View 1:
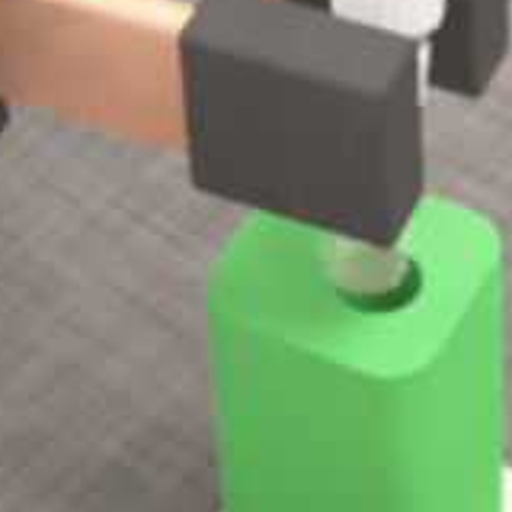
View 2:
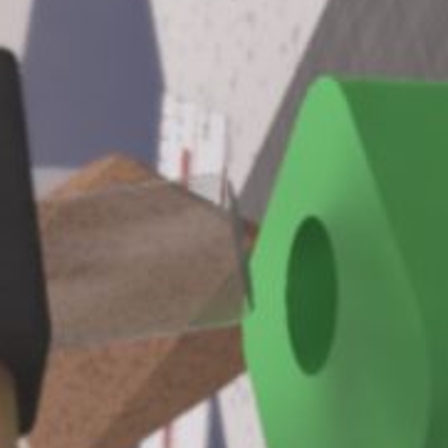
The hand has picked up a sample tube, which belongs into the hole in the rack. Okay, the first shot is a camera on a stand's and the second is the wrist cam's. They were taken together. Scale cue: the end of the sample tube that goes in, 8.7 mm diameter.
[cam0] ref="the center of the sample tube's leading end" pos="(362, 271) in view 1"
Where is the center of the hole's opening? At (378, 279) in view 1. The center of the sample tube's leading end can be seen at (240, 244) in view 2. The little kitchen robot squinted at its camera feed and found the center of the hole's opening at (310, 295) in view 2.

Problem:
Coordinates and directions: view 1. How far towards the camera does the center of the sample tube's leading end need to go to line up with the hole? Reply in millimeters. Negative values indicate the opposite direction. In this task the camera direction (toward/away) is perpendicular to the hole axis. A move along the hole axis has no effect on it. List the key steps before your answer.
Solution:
View 1: tip at (362, 271), hole at (378, 279)
View 2: tip at (240, 244), hole at (310, 295)
Let g be the gap along the axis, d the offset away from view 1's camera, and s the offset to the right in view 1
s ≈ -1.6 mm
In view 1 it looks 0.9 mm out along the axis: 0.68 g + 0.73 d = 0.9
In view 2 it looks -2.7 mm across the axis (down is positive): 0.94 d - 0.33 s = -2.7
Solving: g = 5.0 mm, d = -3.4 mm
=> -3.4
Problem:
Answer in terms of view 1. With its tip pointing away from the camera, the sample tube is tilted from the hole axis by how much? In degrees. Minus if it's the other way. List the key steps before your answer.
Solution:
If it were straight, the sample tube would be seen about 43° from end-on
It's seen about 58° from end-on
Its back end leans 58 - 43 = 15° away from the camera, so its tip points towards the camera
=> -15
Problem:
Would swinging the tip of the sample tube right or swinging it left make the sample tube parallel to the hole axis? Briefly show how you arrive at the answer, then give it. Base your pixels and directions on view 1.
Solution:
Tip at (362, 271)
20 mm back along its center line: (378, 98)
If it were straight, that would be at (355, 128)
The difference has a component of 24.8 px right
At about 10.08 px/mm, that's 24.8 / 10.08 = 2.5 mm
Its back end leans asin(2.5 / 20) = 7° that way, so its tip points left
=> Right
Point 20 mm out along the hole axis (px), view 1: (371, 139)
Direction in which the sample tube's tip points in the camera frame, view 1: [-0.06, 0.93, 0.35]
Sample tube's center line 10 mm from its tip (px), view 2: (68, 272)
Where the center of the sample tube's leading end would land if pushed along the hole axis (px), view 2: (325, 248)
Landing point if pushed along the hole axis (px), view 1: (364, 305)
